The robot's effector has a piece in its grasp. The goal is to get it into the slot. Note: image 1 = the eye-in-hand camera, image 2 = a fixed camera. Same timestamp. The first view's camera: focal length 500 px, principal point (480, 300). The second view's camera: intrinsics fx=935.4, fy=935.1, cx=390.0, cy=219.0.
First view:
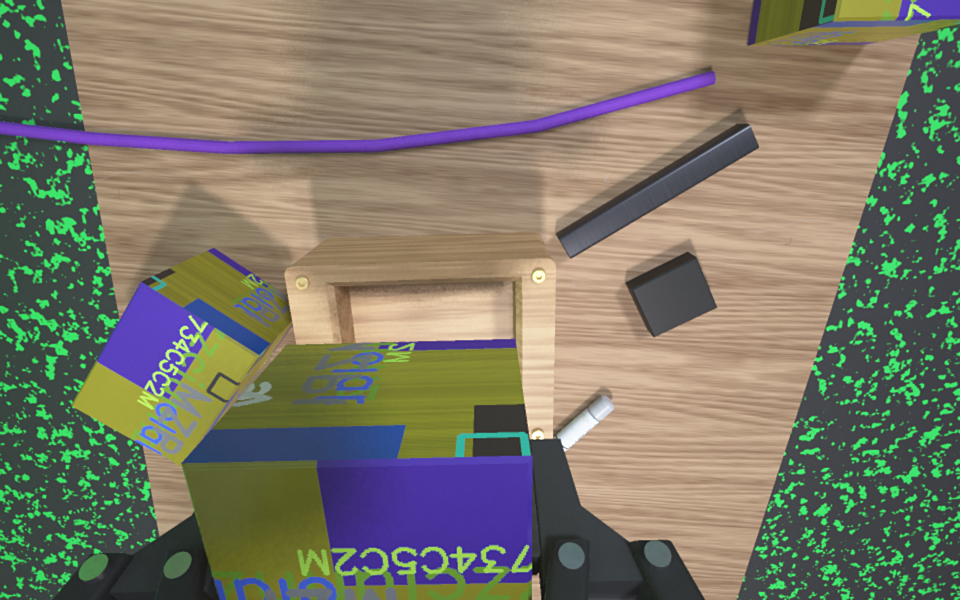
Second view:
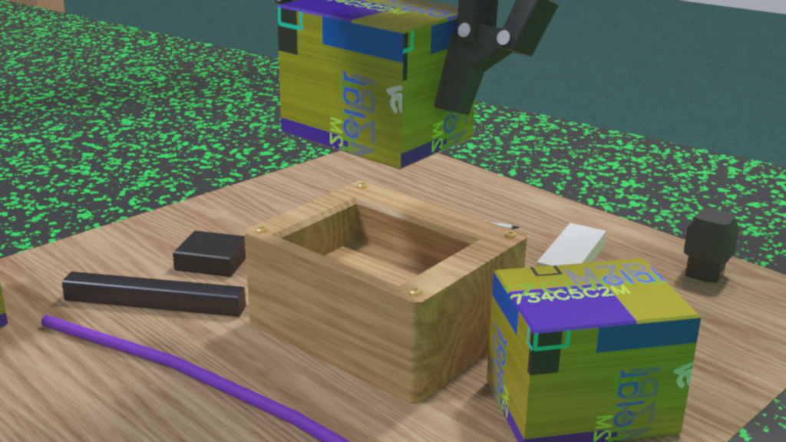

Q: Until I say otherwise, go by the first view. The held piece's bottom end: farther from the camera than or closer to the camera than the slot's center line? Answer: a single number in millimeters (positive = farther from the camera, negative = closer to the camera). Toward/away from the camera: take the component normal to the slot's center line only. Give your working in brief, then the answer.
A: The first view: leading end at (408, 414), slot at (428, 349)
The second view: leading end at (376, 136), slot at (375, 236)
Let g be the gap along the axis, d the offset away from the first view's camera, and s the offset to the right in the first view
s ≈ -1.4 mm
In the first view it looks 17.3 mm out along the axis: 0.44 g + 0.9 d + 0.01 s = 17.3
In the second view it looks 36.4 mm out along the axis: 0.9 g + 0.24 d + 0.36 s = 36.4
Solving: g = 41.3 mm, d = -0.9 mm
Answer: -0.9

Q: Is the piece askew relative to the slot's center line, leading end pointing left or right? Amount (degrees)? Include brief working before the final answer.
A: Leading end at (408, 414)
30 mm back along its center line: (386, 496)
If it were straight, that would be at (387, 496)
The difference has a component of 0.9 px left
At about 5.03 px/mm, that's 0.9 / 5.03 = 0.2 mm
Its tail end leans asin(0.2 / 30) = 0° that way
Answer: 0°

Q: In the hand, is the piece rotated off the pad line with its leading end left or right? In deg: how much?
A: 0°
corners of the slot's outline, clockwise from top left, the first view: (332, 288), (515, 282), (517, 405), (349, 409)
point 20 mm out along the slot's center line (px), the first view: (421, 378)
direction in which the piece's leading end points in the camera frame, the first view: [0.01, -0.33, 0.94]
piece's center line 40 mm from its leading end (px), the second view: (378, 25)
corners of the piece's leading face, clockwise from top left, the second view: (284, 132), (357, 107), (469, 139), (400, 169)
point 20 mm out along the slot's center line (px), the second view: (375, 188)
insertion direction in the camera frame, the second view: [-0.01, 0.91, 0.42]
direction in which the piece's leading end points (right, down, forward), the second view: [-0.02, 0.91, 0.42]
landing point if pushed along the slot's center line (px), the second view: (376, 238)
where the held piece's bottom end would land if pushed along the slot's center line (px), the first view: (424, 346)

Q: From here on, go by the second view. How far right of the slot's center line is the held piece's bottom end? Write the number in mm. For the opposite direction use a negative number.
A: 0.2
